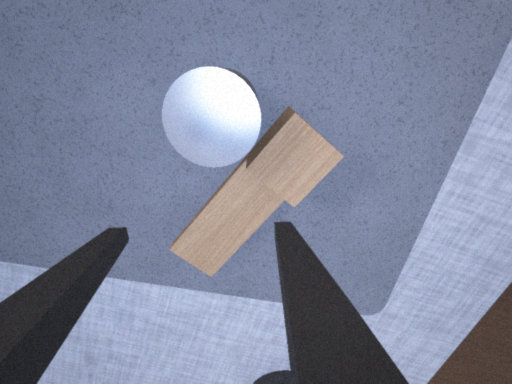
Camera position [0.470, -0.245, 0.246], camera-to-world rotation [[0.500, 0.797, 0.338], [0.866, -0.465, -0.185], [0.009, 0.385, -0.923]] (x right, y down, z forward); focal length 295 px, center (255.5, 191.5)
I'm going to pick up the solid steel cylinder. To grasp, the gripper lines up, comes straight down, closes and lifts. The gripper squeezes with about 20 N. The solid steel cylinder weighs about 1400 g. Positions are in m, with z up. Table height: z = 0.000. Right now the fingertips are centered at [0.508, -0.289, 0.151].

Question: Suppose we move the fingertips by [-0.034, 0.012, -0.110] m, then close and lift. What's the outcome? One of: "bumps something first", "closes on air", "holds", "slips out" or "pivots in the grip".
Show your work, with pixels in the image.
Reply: Open fingertips: [174, 102] and [255, 99]
Their height above the table: 0.041 m
Way in: a finger hits the solid steel cylinder at [256, 99].
Answer: bumps something first

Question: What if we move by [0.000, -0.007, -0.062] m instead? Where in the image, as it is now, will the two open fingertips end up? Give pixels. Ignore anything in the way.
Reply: [160, 182] and [256, 178]

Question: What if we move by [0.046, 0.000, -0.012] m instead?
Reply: [203, 295] and [321, 291]
